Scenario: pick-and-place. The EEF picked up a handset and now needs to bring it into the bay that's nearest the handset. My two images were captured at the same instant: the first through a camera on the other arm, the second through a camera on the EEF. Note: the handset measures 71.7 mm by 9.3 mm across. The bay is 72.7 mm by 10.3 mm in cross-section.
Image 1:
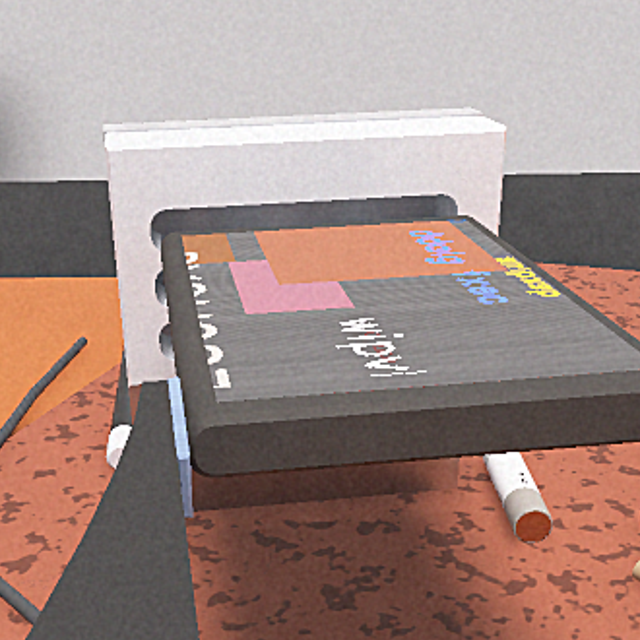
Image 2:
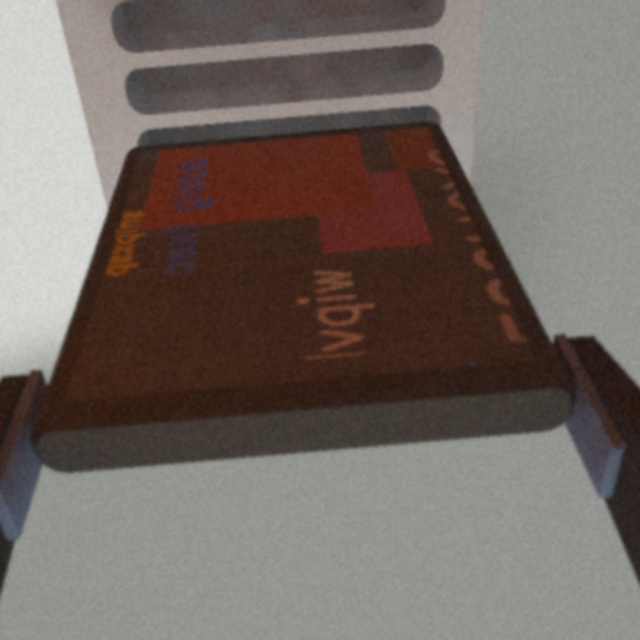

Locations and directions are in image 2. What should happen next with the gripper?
Shift the handset 1.3 mm right and 1.4 mm farther from the camera. Then guide it straight in.
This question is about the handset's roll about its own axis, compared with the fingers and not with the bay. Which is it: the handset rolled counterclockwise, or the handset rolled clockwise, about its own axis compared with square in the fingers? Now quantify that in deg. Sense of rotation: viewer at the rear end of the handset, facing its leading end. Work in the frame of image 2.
1° counterclockwise
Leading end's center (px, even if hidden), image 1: (321, 243)
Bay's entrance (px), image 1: (306, 223)
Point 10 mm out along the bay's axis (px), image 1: (313, 234)
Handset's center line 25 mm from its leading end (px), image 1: (343, 274)
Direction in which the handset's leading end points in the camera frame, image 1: [-0.13, -0.45, 0.88]
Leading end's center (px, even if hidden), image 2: (285, 152)
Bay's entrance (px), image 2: (289, 139)
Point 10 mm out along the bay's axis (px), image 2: (291, 154)
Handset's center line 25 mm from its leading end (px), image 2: (288, 198)
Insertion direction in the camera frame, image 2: [-0.06, -0.65, 0.76]
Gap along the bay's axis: 12.4 mm
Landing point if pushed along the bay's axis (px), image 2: (283, 133)
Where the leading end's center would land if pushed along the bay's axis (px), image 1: (312, 229)
